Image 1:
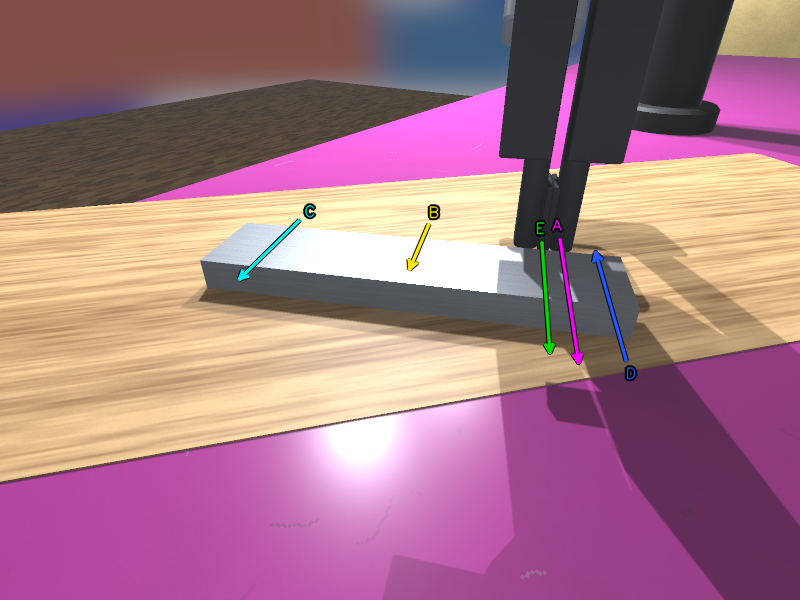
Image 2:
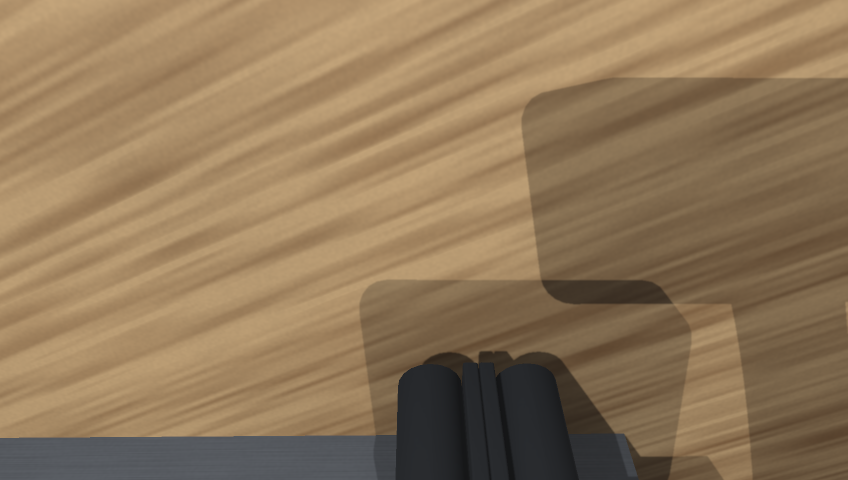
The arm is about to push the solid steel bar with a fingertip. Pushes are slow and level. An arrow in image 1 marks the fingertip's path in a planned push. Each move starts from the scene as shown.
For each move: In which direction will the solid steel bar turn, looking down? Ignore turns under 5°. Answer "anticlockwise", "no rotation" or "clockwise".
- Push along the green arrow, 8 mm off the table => clockwise
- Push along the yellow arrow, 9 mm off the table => no rotation
